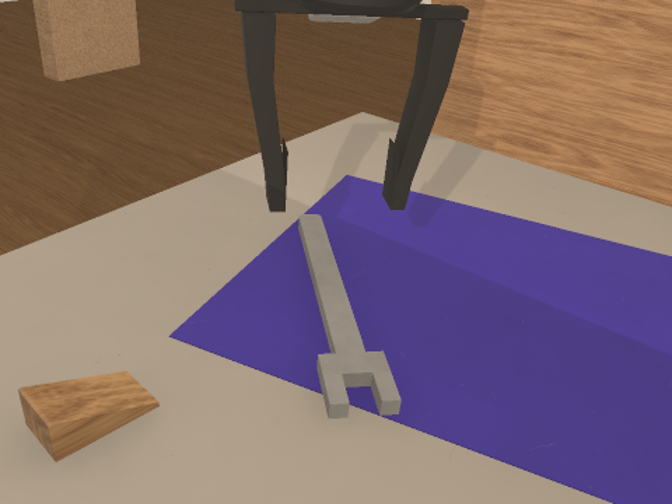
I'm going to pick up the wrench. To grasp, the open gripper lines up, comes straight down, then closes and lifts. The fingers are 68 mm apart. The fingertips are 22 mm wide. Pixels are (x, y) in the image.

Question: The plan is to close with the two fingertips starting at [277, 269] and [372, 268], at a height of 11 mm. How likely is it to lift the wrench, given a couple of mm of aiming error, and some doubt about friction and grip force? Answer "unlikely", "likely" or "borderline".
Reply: borderline
